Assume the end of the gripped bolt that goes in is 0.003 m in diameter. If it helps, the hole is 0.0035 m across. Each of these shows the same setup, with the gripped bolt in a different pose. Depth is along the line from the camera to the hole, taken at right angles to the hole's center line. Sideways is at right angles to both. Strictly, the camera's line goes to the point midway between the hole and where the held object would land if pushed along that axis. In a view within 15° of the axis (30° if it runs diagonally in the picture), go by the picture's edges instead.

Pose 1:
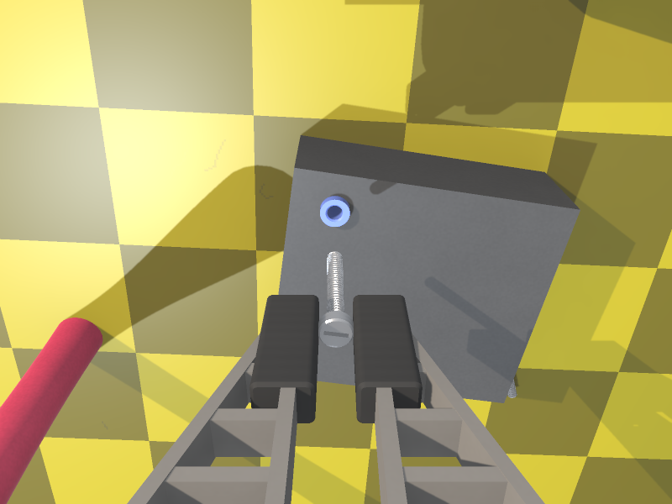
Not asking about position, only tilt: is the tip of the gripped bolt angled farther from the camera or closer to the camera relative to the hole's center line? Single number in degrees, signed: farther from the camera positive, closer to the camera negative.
-1
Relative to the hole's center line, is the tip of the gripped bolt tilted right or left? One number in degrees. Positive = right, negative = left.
-1
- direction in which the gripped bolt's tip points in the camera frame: [-0.01, -0.48, 0.87]

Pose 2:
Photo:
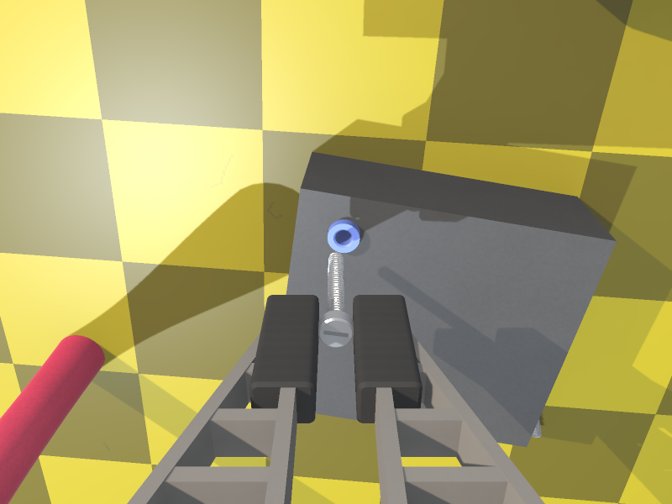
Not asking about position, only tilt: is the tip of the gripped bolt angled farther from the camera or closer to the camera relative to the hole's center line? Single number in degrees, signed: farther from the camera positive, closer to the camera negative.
-1
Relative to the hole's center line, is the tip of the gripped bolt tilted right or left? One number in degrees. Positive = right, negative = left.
-3
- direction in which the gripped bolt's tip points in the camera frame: [0.00, -0.47, 0.88]

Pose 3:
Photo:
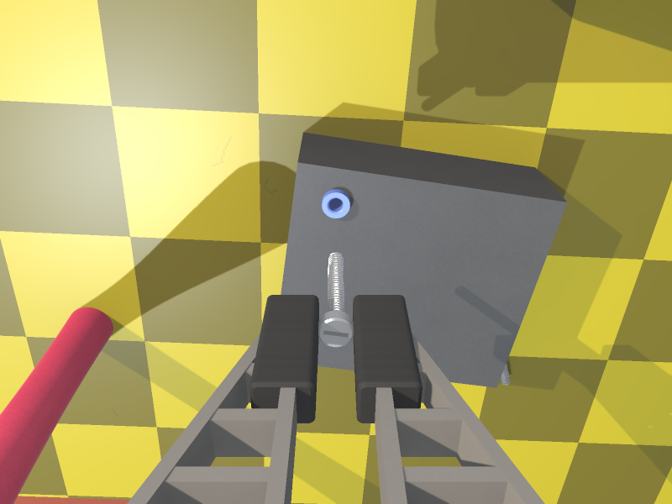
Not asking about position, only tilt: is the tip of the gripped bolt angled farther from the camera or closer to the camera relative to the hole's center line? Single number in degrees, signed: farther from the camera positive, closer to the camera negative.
0
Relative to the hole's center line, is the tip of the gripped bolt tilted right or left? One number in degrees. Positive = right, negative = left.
0
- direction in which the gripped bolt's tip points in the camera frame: [0.00, -0.47, 0.88]

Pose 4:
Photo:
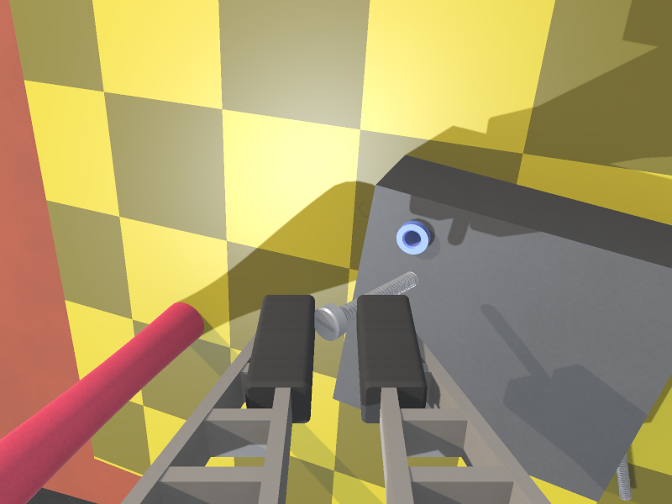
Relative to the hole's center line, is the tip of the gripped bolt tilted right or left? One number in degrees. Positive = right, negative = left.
21
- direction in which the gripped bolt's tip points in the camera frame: [0.66, -0.27, 0.70]
